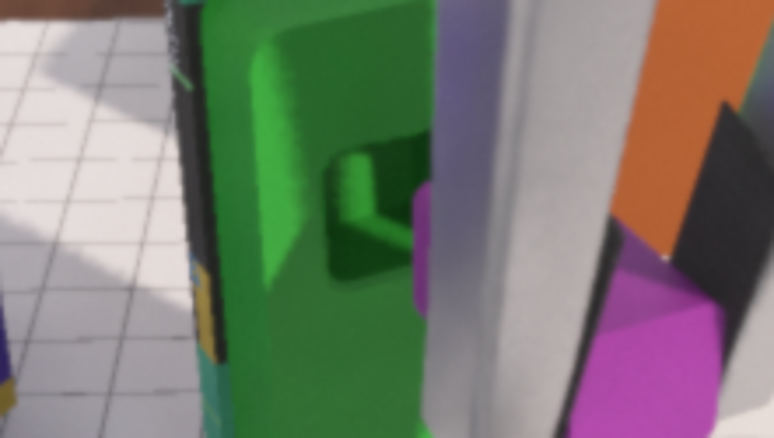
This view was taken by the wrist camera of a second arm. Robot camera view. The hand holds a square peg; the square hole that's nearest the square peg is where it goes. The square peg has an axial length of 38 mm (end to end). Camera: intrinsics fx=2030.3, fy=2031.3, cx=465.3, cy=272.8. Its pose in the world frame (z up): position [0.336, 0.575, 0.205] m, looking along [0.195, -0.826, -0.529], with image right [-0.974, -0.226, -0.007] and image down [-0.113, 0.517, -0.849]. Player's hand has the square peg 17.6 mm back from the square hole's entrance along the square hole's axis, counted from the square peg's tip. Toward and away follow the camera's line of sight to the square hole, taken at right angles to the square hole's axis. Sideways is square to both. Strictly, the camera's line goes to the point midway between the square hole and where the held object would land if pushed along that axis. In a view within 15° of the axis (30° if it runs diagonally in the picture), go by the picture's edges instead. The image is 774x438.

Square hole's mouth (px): [397, 209]
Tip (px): [483, 235]
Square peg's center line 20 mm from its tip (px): [564, 313]
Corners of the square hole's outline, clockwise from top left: [325, 160], [462, 126], [463, 254], [332, 291]
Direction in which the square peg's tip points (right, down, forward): [-0.46, -0.47, 0.75]
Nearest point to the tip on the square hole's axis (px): [459, 272]
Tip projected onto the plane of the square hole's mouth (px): [419, 174]
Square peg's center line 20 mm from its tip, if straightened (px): [564, 313]
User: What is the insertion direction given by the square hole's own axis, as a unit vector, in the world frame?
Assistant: [0.65, -0.76, 0.00]
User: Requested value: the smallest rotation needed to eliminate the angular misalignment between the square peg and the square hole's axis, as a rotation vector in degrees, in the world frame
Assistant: [0, 0, 0]
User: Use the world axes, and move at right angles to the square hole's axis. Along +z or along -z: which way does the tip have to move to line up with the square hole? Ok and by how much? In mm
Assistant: 4.3 mm -z
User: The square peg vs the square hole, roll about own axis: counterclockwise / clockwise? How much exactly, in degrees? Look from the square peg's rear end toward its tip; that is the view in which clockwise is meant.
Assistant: 1 deg clockwise
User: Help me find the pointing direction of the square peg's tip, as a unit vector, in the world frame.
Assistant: [0.65, -0.76, 0.00]
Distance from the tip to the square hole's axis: 5.5 mm
